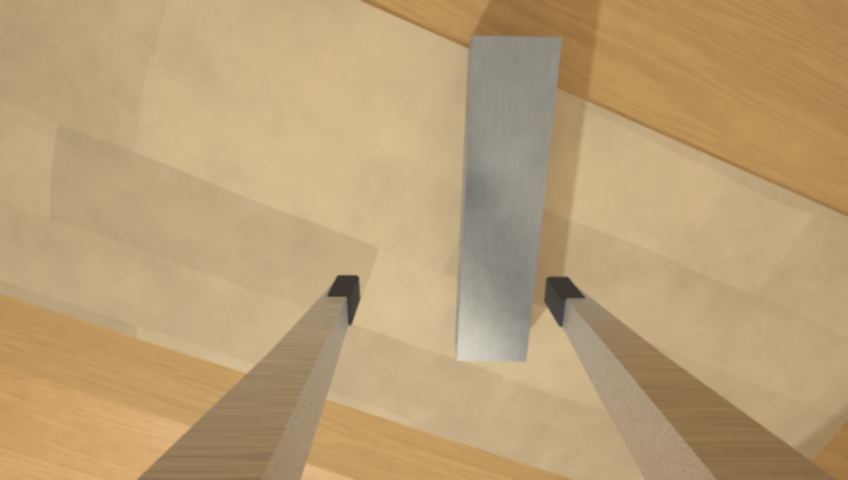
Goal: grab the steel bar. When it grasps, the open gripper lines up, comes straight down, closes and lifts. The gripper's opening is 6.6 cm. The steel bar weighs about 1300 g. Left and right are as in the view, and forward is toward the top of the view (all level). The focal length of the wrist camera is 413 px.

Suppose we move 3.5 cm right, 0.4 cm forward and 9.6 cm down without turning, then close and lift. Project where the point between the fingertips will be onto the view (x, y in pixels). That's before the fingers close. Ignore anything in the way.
(502, 211)

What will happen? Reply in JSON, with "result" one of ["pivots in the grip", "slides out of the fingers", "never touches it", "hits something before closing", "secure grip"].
{"result": "secure grip"}

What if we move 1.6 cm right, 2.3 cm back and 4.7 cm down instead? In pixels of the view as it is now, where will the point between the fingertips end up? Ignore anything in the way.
(479, 291)

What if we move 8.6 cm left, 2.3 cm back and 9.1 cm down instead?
(294, 258)

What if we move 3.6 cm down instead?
(447, 254)

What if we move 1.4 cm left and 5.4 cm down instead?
(416, 241)

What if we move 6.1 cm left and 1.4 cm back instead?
(286, 322)

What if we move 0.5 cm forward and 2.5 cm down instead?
(448, 252)

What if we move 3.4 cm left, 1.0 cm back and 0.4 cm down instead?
(361, 308)
